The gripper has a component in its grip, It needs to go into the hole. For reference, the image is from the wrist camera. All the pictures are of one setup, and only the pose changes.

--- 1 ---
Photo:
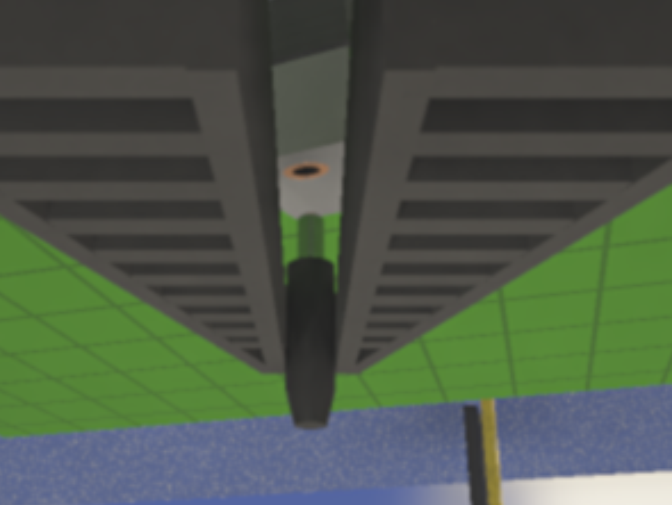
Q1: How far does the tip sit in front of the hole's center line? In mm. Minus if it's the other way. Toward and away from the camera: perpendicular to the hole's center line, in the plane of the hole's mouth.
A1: 2.0
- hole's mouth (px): (306, 171)

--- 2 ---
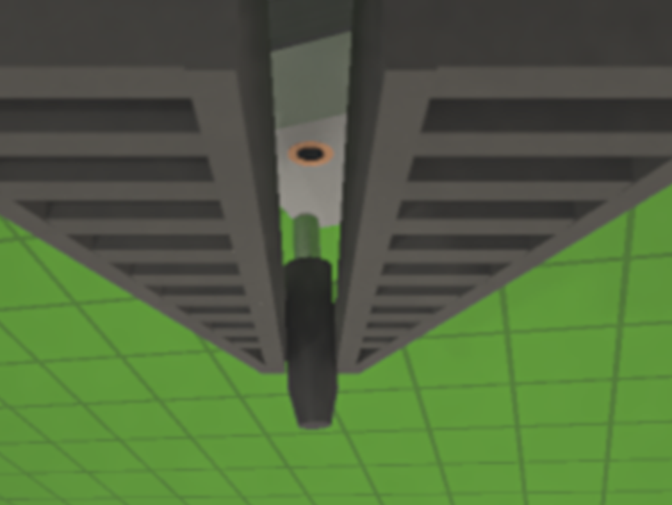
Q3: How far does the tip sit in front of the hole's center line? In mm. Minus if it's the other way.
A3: -0.6
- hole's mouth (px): (310, 153)

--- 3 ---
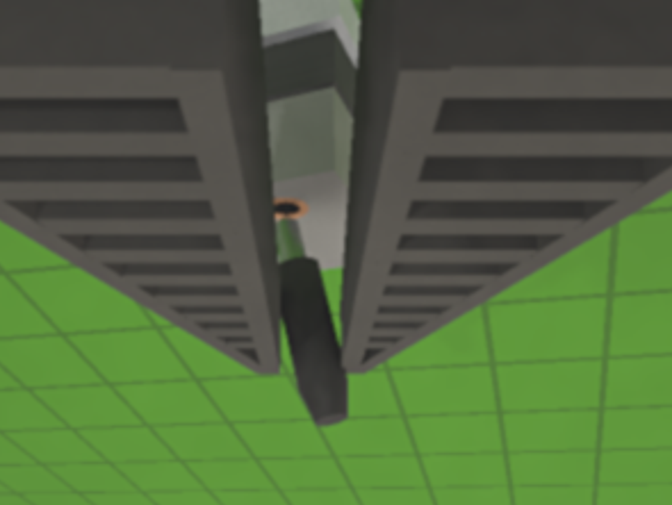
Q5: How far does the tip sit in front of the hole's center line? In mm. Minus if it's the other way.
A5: 1.6
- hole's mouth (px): (286, 208)

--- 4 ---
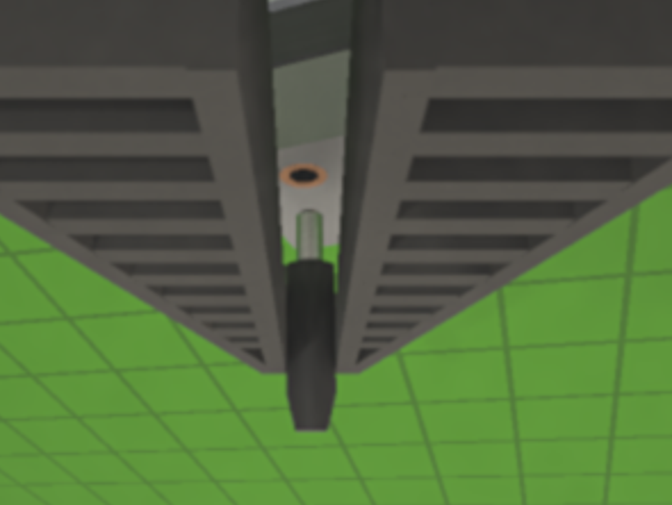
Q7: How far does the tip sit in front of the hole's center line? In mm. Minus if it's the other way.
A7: -0.1
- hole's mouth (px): (303, 175)

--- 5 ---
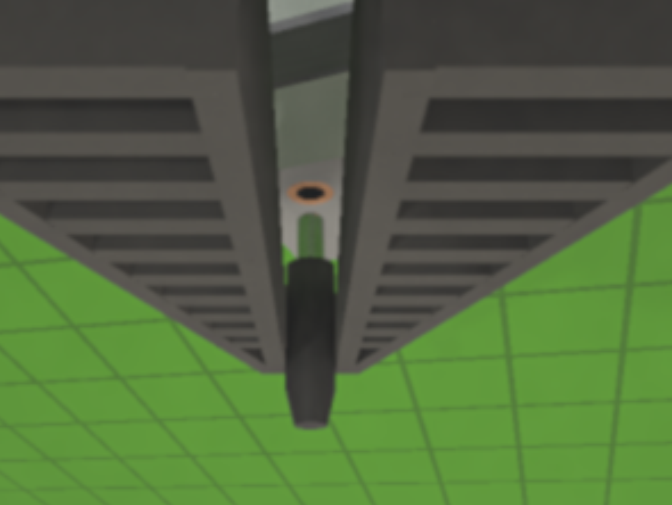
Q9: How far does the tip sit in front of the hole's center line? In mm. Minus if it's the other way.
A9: 0.0
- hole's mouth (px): (310, 193)

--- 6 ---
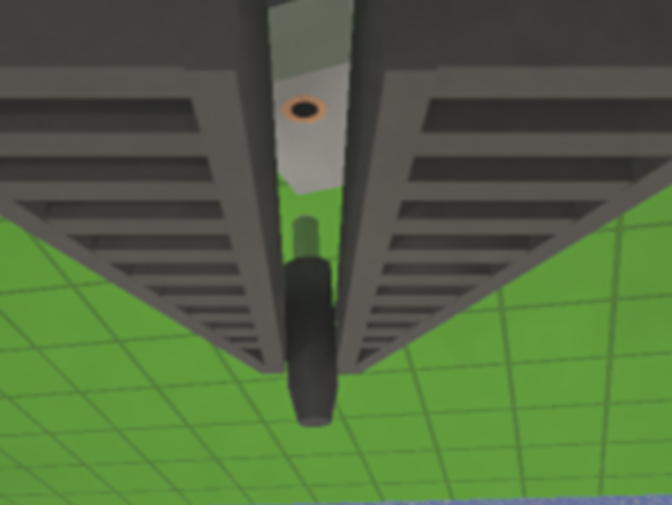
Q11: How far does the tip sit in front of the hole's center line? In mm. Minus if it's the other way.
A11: -3.6
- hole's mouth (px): (304, 109)

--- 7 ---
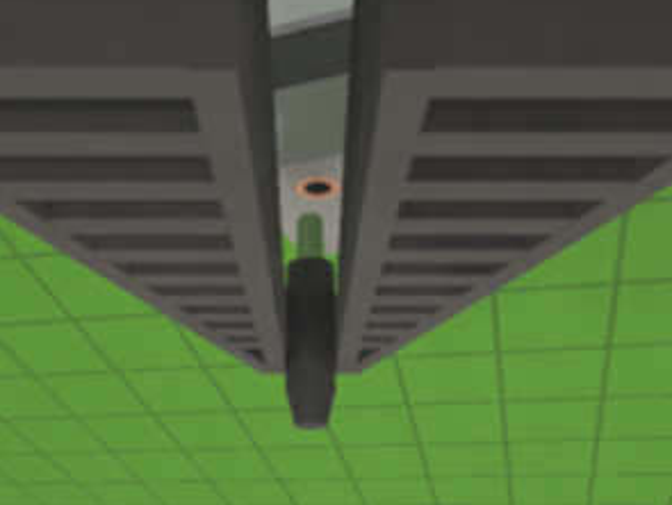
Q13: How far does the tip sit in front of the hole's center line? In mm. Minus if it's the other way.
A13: 6.1
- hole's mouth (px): (317, 188)
